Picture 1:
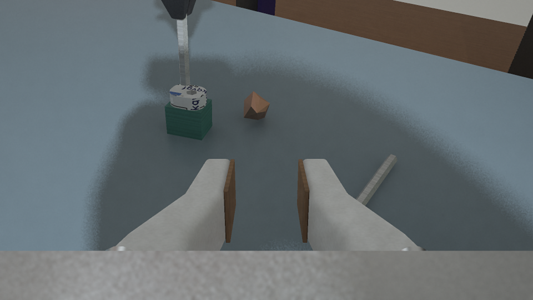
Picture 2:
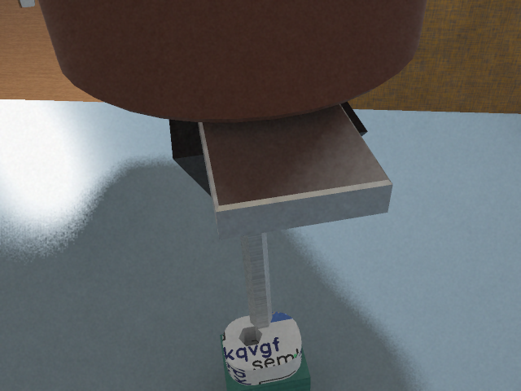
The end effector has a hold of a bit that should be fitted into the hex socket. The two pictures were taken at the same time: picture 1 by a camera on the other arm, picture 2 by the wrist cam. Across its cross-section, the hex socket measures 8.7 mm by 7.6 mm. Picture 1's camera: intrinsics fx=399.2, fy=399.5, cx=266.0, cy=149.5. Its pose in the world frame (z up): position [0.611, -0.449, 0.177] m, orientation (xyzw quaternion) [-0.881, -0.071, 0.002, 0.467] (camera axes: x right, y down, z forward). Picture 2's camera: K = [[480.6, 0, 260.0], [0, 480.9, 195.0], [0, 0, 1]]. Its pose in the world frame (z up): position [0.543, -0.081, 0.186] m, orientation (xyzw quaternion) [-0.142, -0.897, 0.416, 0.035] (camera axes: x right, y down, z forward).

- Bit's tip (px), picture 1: (185,84)
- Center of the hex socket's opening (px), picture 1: (191,92)
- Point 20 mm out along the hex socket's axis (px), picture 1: (190,68)
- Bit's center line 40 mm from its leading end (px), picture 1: (182,32)
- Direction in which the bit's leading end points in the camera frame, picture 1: [-0.06, 0.82, 0.56]
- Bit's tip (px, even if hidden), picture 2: (261,320)
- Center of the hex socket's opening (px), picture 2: (250,336)
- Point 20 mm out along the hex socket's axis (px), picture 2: (246,301)
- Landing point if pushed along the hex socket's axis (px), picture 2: (262,331)
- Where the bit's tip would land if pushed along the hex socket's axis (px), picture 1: (185,92)
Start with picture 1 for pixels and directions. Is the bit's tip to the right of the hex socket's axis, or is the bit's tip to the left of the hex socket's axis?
Left
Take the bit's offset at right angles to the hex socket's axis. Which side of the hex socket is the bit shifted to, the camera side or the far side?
The far side, 1.0 mm.
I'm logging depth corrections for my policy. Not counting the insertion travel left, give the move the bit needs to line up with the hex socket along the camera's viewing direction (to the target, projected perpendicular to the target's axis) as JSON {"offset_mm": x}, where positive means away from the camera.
{"offset_mm": -1.0}
